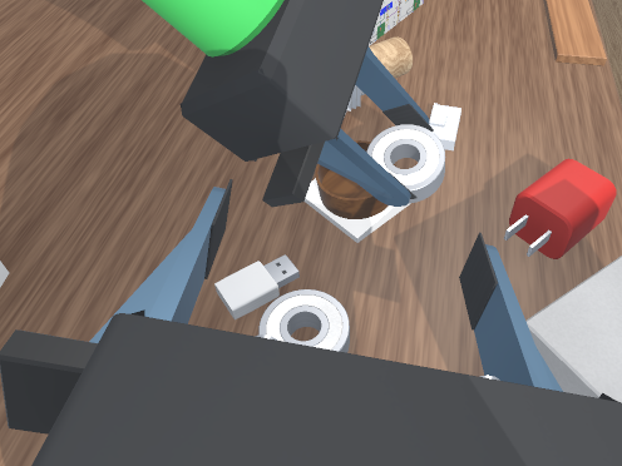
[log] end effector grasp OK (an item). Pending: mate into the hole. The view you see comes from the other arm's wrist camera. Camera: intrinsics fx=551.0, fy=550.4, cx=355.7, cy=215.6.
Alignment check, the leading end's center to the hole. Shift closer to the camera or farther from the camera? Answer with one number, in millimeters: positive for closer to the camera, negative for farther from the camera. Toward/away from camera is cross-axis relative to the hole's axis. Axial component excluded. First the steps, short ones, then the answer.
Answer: Leading end at [406, 169], hole at [355, 169]
Gap along the axis ≈ 4.3 mm
Pushed straight in, it lands at [406, 176]
Its miss has a component of 11.4 px closer to the camera
Scale that way ≈ 1.54 px/mm
Offset = 11.4 / 1.54 = 7.4 mm
=> -7.4
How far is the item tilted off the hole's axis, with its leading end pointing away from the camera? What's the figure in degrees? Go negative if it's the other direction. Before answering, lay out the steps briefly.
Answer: If it were straight, the item would be seen about 42° from end-on
It's seen about 32° from end-on
Its back end leans 42 - 32 = 10° closer to the camera, so its leading end points farther from the camera
=> 10
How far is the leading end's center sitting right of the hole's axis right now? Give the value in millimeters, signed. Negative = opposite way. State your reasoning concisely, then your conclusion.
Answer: Leading end at [406, 169], hole at [355, 169]
Gap along the axis ≈ 4.3 mm
Pushed straight in, it lands at [406, 176]
Its miss has a component of 50.6 px right
Scale that way ≈ 2.07 px/mm
Offset = 50.6 / 2.07 = 24.4 mm
=> 24.4
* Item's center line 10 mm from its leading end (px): [405, 158]
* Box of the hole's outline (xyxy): [318, 142, 392, 198]
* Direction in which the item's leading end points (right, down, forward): [0.13, 0.45, 0.88]
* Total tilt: 10°
